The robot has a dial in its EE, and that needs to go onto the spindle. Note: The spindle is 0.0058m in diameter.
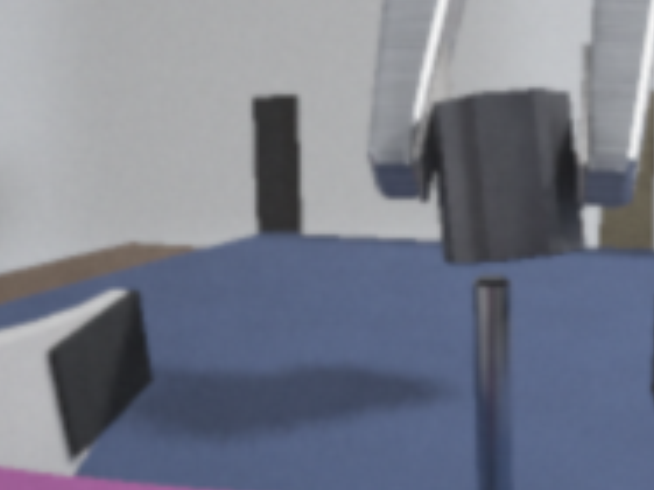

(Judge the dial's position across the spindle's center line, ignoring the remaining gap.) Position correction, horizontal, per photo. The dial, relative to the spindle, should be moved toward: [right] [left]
Left
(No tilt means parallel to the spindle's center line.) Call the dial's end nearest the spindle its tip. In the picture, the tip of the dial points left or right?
right
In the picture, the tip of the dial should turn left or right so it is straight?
left
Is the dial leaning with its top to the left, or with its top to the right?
Top to the left
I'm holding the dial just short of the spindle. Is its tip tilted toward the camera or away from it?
Toward the camera.
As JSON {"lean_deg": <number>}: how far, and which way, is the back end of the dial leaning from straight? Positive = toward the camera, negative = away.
{"lean_deg": -7.4}
